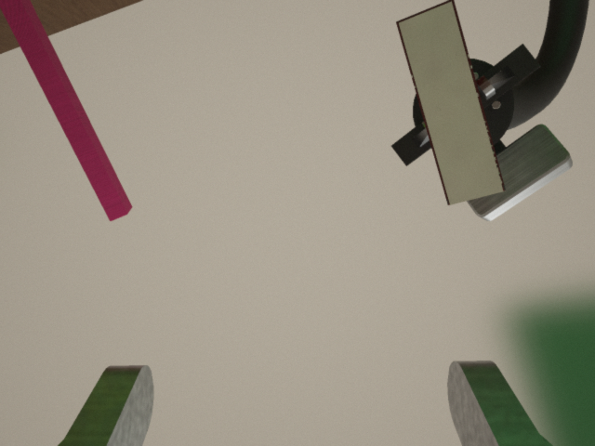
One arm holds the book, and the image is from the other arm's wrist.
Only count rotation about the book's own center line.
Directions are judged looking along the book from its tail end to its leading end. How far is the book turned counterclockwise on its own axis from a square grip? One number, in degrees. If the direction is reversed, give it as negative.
21

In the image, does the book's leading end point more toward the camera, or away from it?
toward
